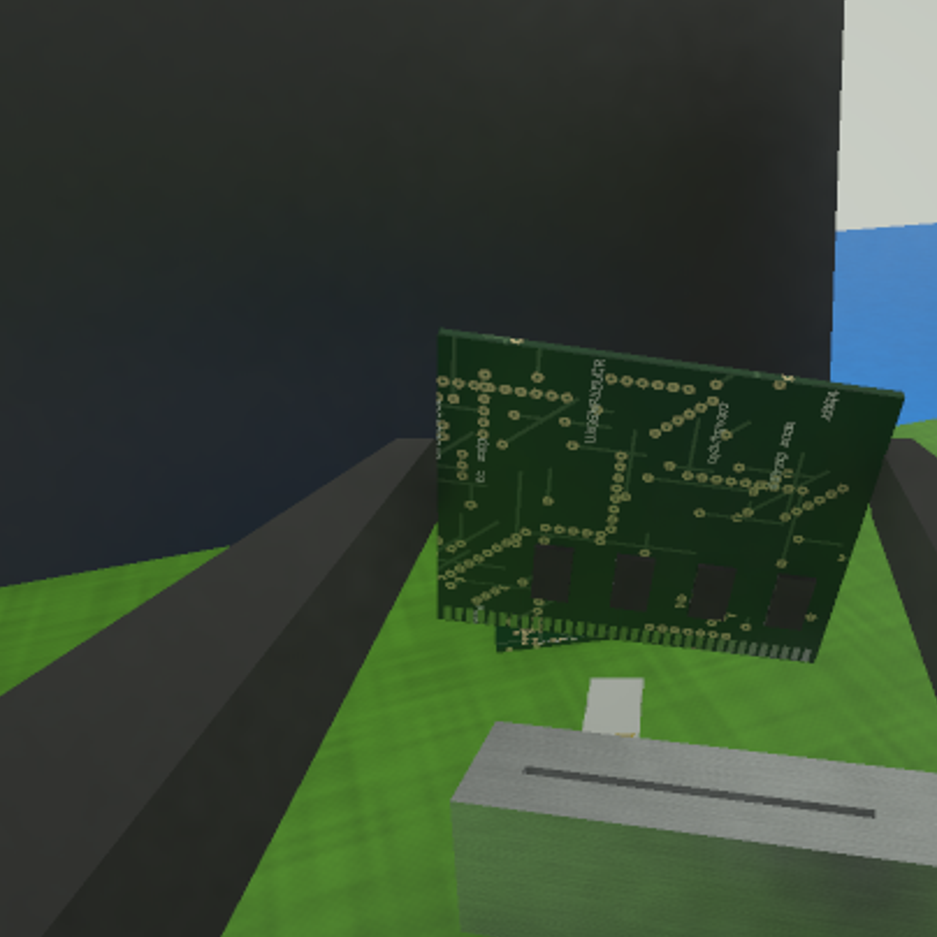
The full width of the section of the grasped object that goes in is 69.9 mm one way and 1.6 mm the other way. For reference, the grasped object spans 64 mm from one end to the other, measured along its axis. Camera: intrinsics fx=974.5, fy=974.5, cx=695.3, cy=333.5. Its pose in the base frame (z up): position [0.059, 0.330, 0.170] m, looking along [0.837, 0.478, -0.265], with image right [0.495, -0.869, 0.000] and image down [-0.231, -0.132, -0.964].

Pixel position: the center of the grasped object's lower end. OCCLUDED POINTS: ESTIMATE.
(628,638)
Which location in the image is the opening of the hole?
(693,791)
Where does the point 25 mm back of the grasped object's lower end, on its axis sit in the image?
(644,544)
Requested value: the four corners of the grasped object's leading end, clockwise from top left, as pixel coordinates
(446,613), (806,656), (806,663), (444,620)
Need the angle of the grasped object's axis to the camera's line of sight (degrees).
39
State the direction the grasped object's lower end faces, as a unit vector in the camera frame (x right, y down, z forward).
[-0.15, 0.82, 0.56]
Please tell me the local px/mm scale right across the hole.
5.1
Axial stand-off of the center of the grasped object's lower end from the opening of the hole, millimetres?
36.1 mm
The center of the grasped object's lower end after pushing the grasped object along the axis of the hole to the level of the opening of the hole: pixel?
(631,802)
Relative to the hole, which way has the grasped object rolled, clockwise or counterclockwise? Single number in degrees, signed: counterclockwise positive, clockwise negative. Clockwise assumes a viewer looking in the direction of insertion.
10
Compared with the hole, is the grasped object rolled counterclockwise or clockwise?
Counterclockwise
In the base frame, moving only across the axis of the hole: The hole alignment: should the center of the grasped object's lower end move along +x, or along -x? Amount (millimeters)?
8.5 mm +x
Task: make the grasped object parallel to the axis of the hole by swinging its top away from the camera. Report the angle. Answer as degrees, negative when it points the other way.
19
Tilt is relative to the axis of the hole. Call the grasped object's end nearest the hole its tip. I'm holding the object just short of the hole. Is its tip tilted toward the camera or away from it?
Away from the camera.
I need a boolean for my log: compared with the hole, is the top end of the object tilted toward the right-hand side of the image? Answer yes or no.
yes
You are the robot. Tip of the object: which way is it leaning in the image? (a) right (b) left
b
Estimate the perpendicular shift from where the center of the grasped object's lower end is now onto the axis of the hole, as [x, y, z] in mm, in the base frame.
[8.5, -9.0, 0.0]
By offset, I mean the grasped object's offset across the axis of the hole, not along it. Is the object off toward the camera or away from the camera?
toward the camera
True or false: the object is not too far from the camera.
True
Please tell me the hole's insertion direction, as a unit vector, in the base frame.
[0.00, 0.00, -1.00]
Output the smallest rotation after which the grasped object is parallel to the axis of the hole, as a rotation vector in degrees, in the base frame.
[-17, 12, 0]
